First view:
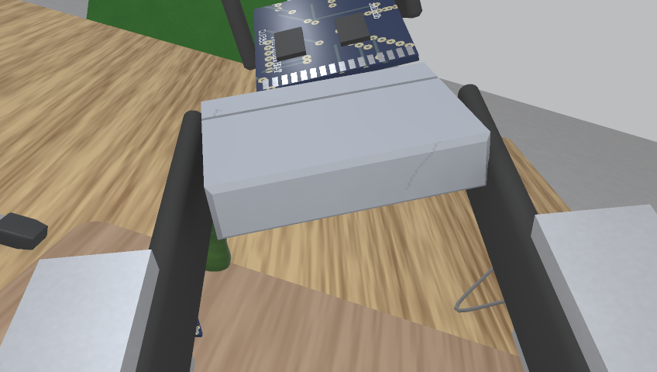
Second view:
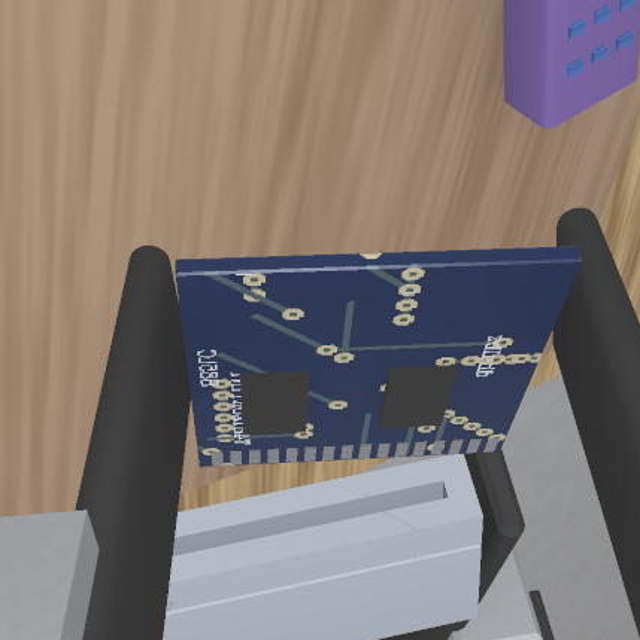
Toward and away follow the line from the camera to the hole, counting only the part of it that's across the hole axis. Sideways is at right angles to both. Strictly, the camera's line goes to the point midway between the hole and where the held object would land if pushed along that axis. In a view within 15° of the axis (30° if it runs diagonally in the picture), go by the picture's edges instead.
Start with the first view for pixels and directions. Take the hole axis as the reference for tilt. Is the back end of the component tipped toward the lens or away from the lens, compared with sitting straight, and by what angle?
Toward the lens, 6.7°
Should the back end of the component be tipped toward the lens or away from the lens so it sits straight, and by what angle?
Away from the lens, 6.7°
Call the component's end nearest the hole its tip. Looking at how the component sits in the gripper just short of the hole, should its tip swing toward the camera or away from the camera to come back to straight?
Its tip should swing 6.7° toward the camera.
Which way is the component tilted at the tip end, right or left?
Left
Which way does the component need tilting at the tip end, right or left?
Right
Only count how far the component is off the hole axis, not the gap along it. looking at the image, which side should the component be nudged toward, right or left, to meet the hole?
left
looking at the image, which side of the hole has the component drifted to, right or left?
right
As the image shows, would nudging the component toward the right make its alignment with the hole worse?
Yes
